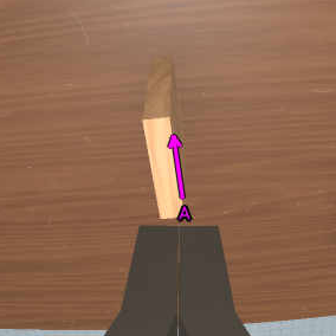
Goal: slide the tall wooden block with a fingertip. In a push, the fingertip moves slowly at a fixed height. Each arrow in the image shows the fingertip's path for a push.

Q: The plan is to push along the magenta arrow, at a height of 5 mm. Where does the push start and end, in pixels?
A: From (182, 197) to (173, 136)

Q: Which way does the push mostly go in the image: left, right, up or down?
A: up

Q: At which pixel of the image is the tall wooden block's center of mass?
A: (166, 130)

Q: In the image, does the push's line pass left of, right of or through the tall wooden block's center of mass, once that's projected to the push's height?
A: Through it

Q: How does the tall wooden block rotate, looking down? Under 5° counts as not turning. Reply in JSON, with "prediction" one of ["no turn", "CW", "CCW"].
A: {"prediction": "no turn"}
